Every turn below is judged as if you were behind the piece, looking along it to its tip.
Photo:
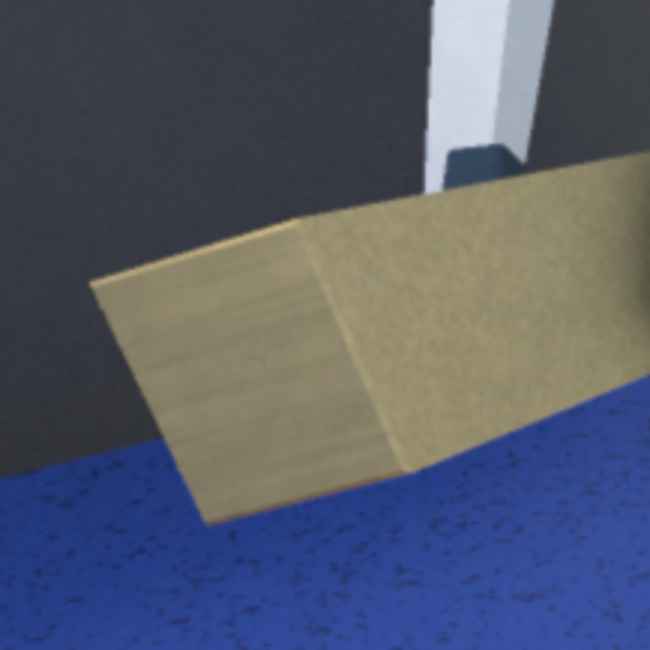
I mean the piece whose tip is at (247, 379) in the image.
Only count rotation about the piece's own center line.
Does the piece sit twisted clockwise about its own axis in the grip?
Yes
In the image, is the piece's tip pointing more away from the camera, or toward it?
Toward
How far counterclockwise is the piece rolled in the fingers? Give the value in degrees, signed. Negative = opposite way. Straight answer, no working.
-9
